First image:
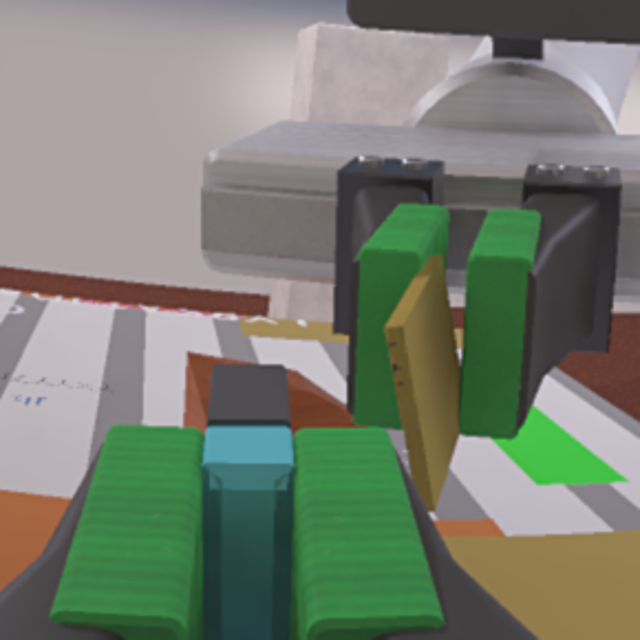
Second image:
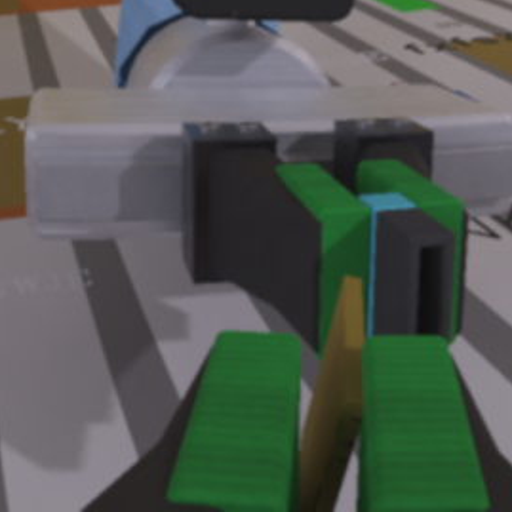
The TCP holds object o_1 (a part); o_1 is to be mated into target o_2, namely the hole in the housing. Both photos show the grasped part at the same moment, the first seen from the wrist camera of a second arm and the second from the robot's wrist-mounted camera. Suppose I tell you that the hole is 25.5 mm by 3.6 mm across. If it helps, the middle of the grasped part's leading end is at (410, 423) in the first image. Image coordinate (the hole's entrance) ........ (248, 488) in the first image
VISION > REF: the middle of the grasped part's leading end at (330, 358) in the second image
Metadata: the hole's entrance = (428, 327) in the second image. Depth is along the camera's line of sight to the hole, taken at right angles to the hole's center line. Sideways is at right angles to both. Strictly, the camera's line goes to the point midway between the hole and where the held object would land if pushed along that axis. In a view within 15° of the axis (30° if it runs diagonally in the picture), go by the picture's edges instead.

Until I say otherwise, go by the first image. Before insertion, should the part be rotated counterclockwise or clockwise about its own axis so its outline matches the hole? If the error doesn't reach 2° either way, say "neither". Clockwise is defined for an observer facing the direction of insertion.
Counterclockwise
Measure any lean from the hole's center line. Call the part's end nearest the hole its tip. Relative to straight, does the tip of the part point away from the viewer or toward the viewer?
toward
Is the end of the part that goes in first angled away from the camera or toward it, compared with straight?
toward
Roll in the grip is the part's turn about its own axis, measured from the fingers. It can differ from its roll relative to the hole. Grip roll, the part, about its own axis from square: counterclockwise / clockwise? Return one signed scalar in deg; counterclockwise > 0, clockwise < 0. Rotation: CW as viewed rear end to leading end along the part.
-12
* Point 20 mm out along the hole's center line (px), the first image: (248, 412)
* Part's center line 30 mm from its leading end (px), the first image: (446, 338)
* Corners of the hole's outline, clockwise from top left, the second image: (421, 249), (444, 246), (435, 400), (413, 403)
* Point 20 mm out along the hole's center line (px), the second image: (490, 386)
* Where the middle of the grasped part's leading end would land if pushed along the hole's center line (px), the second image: (307, 325)
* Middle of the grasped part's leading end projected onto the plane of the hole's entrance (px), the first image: (424, 465)
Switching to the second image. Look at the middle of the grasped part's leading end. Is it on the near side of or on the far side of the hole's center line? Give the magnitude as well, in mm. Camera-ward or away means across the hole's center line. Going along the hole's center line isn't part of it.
Near side, 13.2 mm
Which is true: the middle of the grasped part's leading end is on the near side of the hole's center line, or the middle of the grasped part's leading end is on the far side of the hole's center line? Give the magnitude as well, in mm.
Near side, 13.2 mm
